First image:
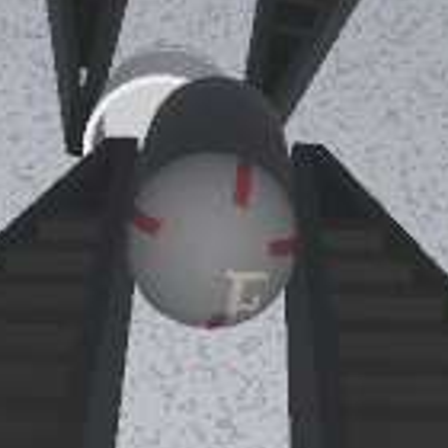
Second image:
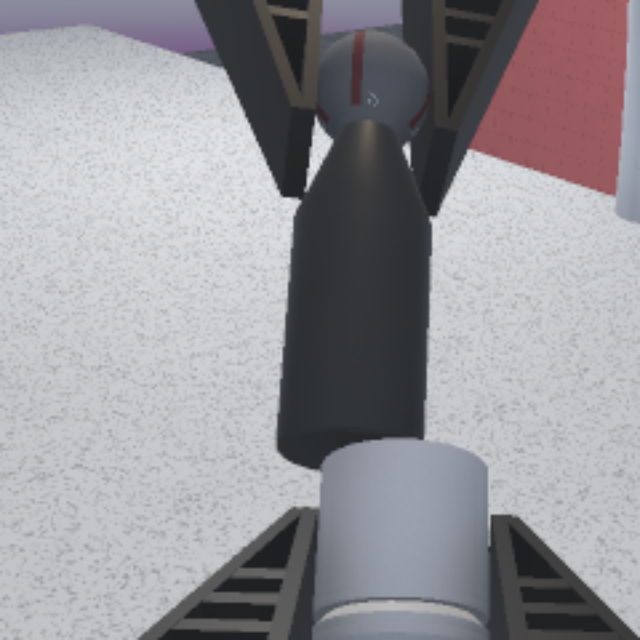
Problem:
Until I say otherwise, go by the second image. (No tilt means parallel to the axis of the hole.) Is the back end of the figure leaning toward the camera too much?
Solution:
Yes
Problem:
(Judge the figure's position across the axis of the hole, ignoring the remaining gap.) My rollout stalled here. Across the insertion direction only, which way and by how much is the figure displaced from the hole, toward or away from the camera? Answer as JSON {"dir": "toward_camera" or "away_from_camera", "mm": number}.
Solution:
{"dir": "toward_camera", "mm": 3.0}
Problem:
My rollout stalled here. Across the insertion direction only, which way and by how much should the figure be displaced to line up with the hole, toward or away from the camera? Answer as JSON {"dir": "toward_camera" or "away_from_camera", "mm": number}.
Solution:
{"dir": "away_from_camera", "mm": 3.0}
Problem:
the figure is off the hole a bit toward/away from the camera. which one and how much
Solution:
toward, 3.0 mm
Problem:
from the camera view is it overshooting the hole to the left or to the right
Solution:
to the left
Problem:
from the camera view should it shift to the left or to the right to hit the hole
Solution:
to the right
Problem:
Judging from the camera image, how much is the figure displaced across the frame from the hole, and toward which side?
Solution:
8.0 mm toward the left
